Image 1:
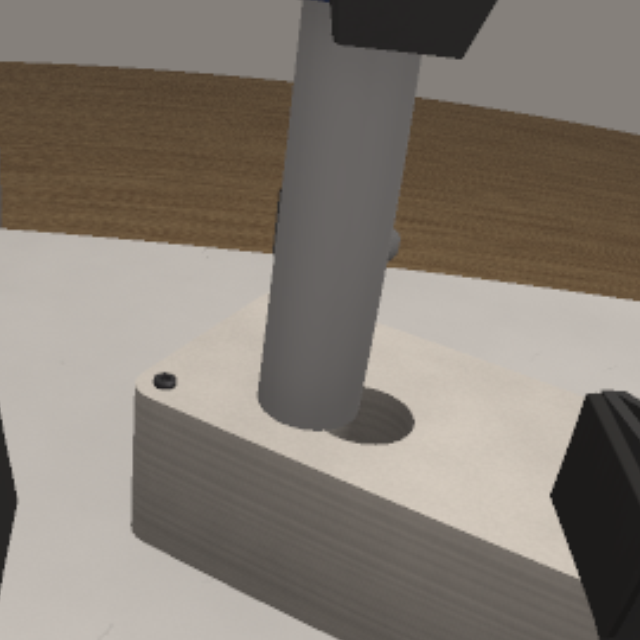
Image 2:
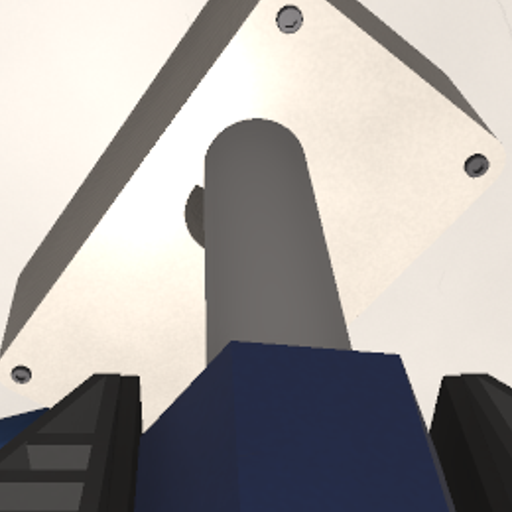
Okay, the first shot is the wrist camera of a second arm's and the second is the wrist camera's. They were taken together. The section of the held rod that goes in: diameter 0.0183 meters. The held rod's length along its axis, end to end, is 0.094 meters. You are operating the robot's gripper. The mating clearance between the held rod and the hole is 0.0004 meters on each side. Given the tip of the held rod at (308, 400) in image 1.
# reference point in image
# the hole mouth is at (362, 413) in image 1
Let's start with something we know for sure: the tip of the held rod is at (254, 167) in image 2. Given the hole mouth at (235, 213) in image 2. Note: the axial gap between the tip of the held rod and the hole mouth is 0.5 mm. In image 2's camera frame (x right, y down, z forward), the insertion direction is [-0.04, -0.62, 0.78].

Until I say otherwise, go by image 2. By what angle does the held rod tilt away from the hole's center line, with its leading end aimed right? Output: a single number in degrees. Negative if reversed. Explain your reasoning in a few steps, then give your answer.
Leading end at (254, 167)
50 mm back along its center line: (275, 336)
If it were straight, that would be at (290, 337)
The difference has a component of 14.2 px left
At about 7.72 px/mm, that's 14.2 / 7.72 = 1.8 mm
Its back end leans asin(1.8 / 50) = 2° that way, so its leading end points right
Answer: 2
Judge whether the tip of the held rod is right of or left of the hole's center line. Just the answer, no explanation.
right
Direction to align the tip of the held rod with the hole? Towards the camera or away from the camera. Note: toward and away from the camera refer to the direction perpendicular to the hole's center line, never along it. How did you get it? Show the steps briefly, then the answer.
Image 2: leading end at (254, 167), hole at (235, 213)
Image 1: leading end at (308, 400), hole at (362, 413)
Let g be the gap along the axis, d the offset away from image 2's camera, and s the offset to the right in image 2
s ≈ 4.9 mm
In image 2 it looks -7.4 mm out along the axis: 0.48 g + 0.87 d - 0.03 s = -7.4
In image 1 it looks 0.5 mm out along the axis: 0.85 g + 0.25 d + 0.47 s = 0.5
Solving: g = 0.4 mm, d = -8.6 mm
Answer: away
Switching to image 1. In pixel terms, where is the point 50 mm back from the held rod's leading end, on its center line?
(349, 127)
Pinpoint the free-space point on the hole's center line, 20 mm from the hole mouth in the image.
(381, 313)
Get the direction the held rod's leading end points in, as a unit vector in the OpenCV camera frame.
[-0.07, 0.84, 0.54]
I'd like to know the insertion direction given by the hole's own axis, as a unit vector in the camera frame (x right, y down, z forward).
[-0.07, 0.86, 0.51]
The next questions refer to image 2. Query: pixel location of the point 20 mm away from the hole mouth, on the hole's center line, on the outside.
(244, 271)
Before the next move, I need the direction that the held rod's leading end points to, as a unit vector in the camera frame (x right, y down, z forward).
[0.00, -0.62, 0.78]
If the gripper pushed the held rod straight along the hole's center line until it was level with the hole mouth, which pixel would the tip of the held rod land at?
(254, 166)
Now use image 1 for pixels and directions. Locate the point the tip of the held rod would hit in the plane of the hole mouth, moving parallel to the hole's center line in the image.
(307, 402)
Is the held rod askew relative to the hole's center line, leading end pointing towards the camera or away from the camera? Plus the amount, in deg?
away, 2 degrees
